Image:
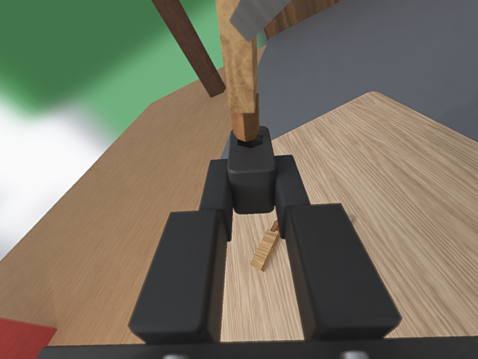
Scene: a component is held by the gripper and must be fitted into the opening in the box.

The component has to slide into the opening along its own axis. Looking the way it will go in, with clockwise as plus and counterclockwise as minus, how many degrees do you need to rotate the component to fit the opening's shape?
-9°
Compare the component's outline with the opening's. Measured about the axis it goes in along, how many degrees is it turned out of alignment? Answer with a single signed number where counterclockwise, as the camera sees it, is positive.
-9 degrees
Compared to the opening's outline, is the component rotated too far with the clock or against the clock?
with
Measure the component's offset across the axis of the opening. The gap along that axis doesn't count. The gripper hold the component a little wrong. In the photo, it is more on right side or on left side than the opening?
Left side
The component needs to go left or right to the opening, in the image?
Right
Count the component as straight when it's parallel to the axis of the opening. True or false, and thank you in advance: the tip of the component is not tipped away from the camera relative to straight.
False
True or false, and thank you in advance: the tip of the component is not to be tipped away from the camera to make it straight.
True
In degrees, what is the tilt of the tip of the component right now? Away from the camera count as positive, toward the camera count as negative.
+2°
